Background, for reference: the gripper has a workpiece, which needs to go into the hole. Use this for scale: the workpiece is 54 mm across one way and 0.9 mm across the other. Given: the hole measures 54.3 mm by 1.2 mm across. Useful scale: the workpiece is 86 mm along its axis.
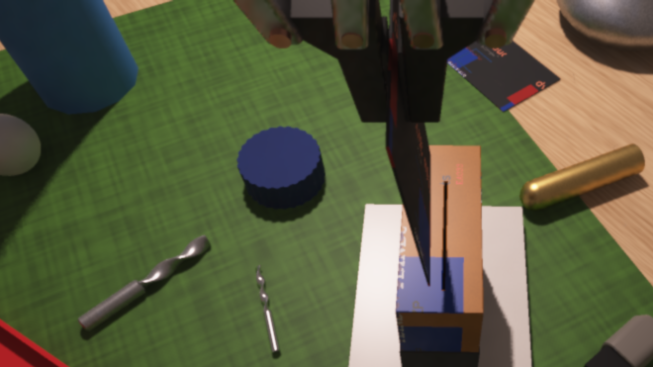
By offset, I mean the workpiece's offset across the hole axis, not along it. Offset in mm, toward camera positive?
12 mm
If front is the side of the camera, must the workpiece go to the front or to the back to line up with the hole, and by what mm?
To the back, 12 mm.
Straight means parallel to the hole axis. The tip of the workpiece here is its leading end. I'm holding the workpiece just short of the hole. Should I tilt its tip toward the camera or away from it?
Toward the camera.
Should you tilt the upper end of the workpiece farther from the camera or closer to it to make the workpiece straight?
farther
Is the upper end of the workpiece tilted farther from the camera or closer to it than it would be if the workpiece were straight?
closer
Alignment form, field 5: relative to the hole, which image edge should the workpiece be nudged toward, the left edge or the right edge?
Right edge
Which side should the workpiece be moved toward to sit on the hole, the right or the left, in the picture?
right
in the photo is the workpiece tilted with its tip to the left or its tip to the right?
right
